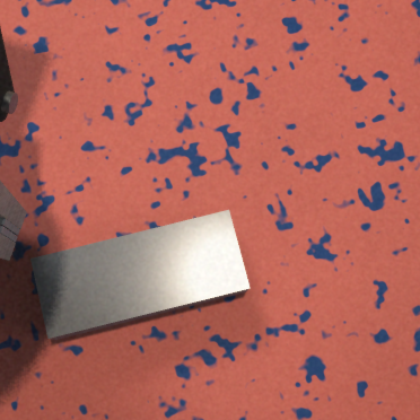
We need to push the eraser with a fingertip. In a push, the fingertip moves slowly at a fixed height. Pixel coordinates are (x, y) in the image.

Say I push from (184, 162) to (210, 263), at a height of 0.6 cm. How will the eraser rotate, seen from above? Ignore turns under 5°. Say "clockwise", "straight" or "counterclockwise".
clockwise
